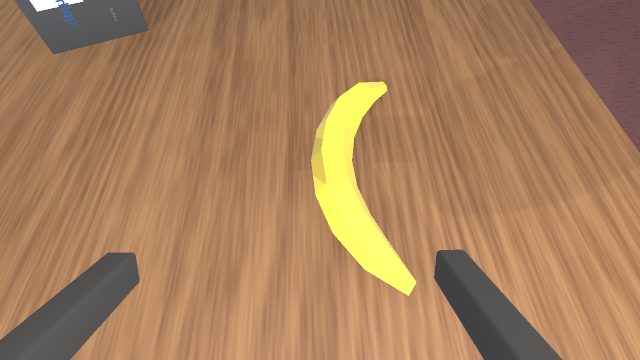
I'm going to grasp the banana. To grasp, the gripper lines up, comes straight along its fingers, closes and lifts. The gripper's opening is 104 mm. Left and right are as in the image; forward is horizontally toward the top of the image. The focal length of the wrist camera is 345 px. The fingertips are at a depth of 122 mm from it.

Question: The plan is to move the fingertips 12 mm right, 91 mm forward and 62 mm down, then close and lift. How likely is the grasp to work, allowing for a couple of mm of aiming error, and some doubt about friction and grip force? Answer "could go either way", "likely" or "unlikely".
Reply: could go either way

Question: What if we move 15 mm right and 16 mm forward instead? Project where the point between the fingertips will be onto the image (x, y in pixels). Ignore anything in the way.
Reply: [329, 225]

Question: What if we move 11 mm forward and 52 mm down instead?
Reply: [296, 281]

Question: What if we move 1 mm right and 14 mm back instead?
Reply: [289, 306]

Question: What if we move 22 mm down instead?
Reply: [291, 285]

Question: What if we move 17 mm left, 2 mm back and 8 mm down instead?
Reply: [243, 277]

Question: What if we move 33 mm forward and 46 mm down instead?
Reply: [297, 236]
